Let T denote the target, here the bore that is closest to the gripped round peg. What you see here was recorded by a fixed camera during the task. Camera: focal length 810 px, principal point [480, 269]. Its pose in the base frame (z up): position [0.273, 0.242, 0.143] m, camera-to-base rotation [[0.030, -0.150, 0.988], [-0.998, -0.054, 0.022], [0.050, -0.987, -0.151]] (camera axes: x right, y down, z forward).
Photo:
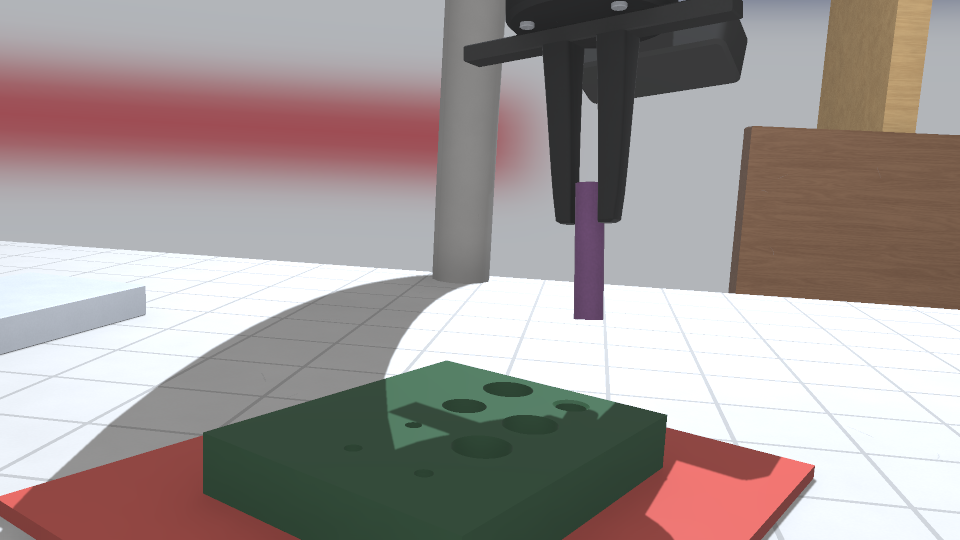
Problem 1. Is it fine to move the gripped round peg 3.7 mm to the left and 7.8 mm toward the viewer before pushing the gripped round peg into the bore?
Not yet. Tilt the gripped round peg's top 3 degrees to the right and 10 degrees toward the viewer, pivoting on its tip. Then make that move, and guide it straight in.

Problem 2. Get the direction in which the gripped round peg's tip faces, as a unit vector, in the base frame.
[-0.18, -0.04, -0.98]

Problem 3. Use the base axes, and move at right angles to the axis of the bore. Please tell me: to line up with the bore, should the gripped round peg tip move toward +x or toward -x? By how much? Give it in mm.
-x, 7.3 mm

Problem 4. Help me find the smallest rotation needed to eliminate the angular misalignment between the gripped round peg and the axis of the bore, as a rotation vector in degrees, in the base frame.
[2, -10, 0]

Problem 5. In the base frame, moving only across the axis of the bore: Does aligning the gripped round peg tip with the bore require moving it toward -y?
No

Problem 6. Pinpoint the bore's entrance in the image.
[571, 405]

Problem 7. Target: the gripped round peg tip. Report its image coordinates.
[588, 319]

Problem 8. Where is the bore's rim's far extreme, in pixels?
[571, 400]

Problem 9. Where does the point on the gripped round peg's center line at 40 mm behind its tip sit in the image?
[589, 200]

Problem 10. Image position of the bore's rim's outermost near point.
[570, 410]

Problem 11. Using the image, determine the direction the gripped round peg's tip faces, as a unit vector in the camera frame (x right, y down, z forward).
[-0.02, 1.00, -0.03]

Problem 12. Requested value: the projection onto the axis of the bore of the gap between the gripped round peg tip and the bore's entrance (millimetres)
27.9 mm

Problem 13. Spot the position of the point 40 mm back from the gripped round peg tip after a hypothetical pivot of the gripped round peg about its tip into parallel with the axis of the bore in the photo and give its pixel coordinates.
[597, 199]
